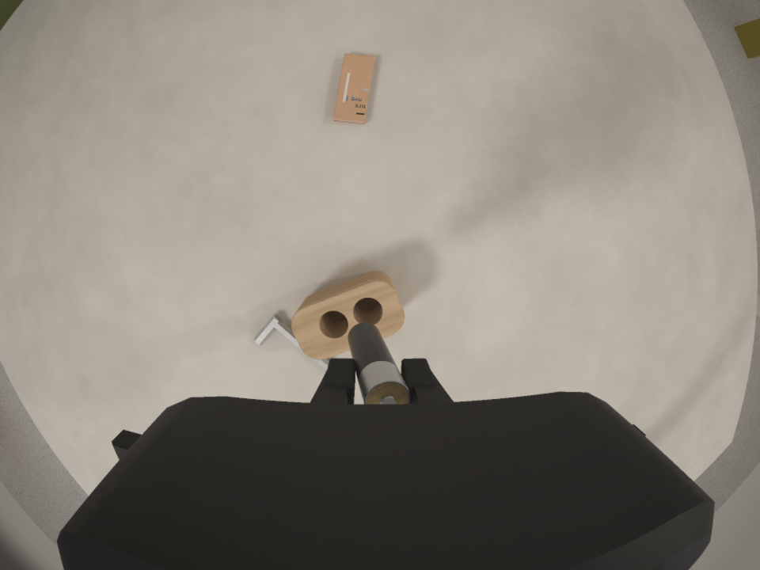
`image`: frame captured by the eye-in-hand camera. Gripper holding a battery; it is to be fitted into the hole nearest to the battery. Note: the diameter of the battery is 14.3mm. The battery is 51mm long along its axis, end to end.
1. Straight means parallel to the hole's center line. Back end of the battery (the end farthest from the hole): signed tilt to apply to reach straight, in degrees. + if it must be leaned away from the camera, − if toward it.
-1.6°

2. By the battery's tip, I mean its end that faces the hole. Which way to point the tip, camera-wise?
Away from the camera.

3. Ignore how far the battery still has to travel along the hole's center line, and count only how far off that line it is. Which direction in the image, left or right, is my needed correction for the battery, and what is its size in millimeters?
Right, 1.8 mm

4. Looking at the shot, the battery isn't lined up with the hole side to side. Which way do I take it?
Right

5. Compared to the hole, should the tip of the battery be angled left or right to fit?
Right.

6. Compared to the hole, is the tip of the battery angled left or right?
Left.

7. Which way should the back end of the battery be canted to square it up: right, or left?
It should be canted left.
